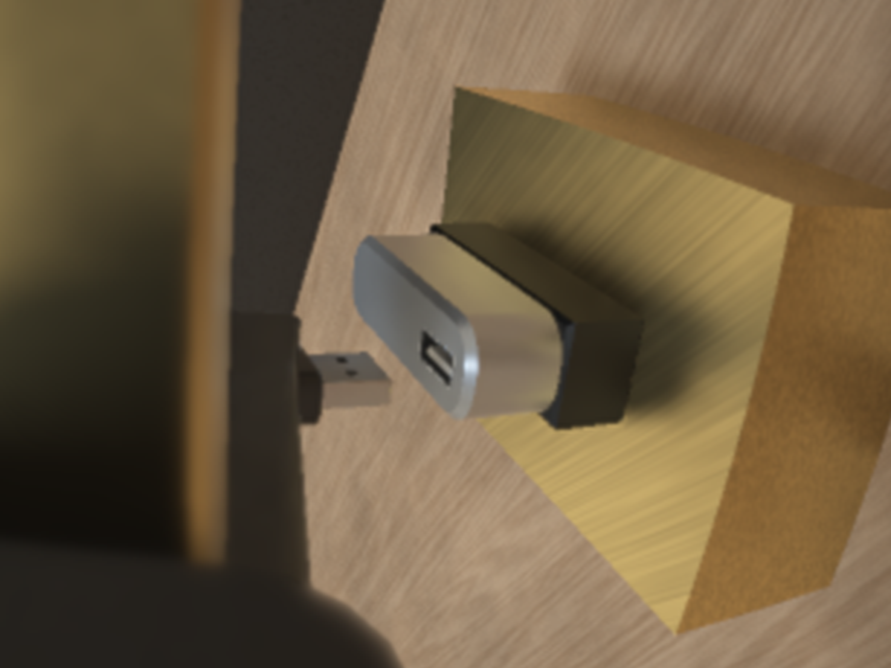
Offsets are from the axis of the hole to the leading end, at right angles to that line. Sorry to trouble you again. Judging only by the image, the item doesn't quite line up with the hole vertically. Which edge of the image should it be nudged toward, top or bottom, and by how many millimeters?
Top, 3 mm
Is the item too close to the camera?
No.
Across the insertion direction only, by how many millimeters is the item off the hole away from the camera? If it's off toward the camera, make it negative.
+2 mm
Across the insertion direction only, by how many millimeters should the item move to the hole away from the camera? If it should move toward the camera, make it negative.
-2 mm
